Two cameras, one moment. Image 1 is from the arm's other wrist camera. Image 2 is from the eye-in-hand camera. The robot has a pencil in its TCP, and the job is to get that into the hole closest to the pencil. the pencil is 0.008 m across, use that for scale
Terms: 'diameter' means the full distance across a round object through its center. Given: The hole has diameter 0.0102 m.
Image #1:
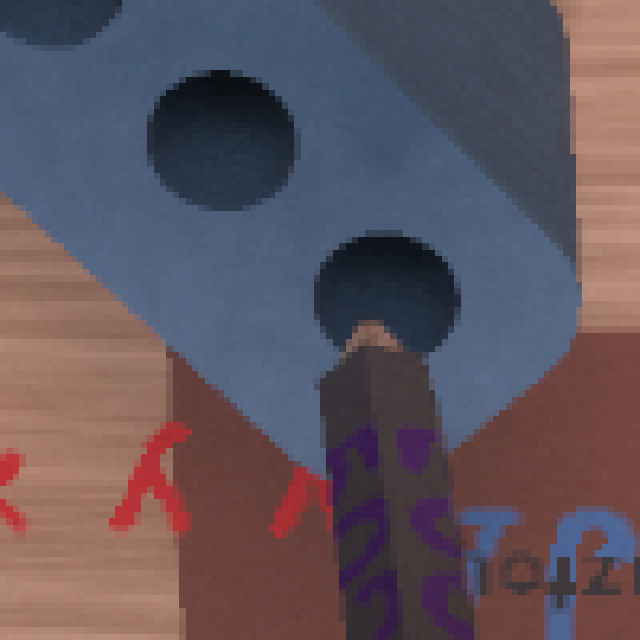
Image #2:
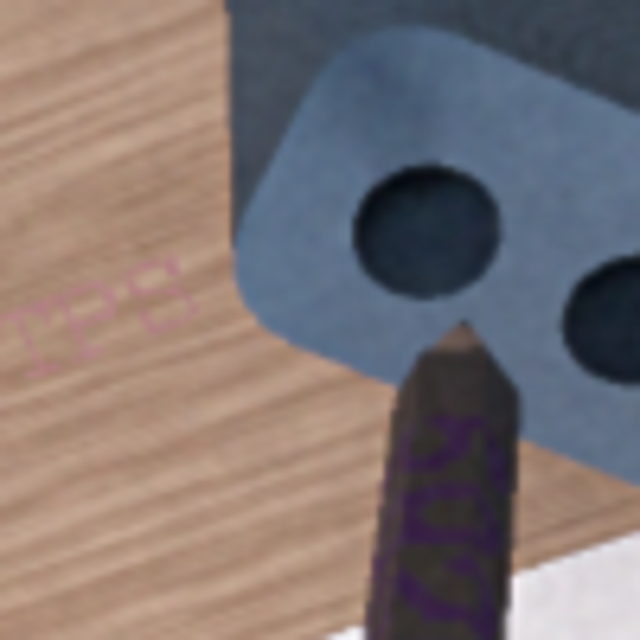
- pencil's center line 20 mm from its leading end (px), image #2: (449, 480)
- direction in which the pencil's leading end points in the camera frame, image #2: [0.12, -0.45, 0.88]
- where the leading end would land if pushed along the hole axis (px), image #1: (373, 262)
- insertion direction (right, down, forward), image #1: [0.00, -0.46, 0.89]
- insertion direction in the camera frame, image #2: [0.00, -0.46, 0.89]
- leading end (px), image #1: (367, 320)
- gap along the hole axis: 9 mm

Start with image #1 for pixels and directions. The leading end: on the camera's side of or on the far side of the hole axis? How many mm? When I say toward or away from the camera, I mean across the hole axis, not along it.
3 mm to the camera's side

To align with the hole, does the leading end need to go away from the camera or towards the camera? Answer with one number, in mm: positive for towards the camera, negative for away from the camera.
-3
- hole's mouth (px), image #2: (427, 232)

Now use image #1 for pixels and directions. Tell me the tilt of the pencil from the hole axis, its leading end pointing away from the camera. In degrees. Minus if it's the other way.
-2

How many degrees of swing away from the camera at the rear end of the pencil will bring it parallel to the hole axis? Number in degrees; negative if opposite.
-2
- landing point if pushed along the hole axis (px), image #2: (453, 263)
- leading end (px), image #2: (464, 326)
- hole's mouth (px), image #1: (386, 300)
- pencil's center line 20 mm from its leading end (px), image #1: (391, 481)

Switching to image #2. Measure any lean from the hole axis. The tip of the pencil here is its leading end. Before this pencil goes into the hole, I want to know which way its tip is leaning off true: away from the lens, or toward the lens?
Away from the lens

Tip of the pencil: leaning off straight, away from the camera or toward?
Away
